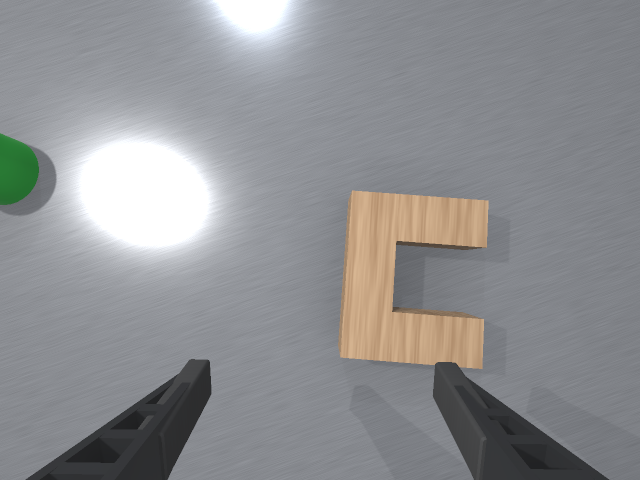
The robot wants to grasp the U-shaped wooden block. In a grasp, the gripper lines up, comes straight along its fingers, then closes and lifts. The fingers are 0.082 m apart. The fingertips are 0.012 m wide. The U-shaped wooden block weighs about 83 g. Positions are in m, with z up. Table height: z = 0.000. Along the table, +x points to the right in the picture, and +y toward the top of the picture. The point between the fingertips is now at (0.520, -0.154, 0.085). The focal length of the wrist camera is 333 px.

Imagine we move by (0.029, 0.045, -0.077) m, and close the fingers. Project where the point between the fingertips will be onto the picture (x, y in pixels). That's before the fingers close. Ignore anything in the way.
(370, 260)

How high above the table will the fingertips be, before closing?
0.008 m

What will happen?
It's held firmly, and lifts cleanly.

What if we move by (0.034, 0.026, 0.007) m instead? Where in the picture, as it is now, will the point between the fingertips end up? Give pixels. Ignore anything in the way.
(418, 308)
